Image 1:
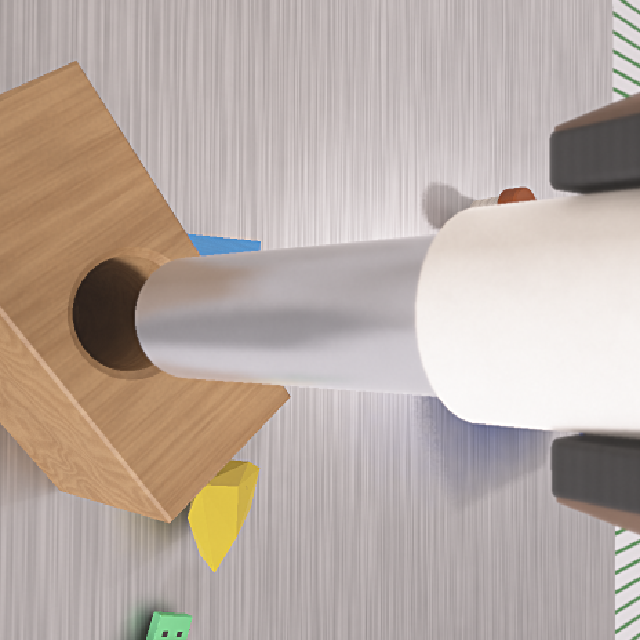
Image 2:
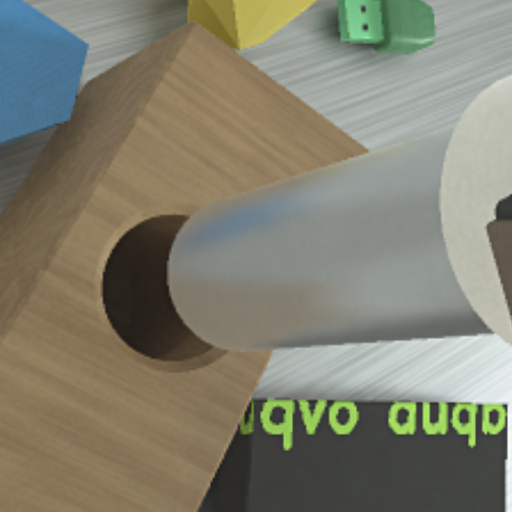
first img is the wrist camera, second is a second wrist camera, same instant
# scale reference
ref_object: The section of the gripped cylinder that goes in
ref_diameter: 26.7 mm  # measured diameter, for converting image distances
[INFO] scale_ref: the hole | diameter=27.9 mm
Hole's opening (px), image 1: x=135, y=313
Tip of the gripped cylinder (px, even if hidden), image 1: x=187, y=317
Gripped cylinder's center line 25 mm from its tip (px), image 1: x=257, y=317
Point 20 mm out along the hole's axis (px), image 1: x=182, y=312
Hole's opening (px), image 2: x=179, y=286
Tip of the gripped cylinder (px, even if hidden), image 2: x=237, y=274
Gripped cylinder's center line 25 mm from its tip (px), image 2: x=309, y=260
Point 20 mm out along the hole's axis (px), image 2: x=227, y=279
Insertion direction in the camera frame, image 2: [-0.65, 0.14, 0.75]
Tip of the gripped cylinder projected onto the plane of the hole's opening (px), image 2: x=184, y=282
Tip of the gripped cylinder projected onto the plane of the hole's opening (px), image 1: x=136, y=318
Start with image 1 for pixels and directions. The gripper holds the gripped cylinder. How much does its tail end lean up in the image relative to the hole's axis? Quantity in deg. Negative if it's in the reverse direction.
0
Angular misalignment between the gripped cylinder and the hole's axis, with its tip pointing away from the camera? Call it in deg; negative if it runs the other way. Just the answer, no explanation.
-1
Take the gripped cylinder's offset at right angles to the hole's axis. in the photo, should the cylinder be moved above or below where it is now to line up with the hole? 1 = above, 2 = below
1
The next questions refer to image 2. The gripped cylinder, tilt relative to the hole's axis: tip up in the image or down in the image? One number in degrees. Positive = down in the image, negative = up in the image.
1
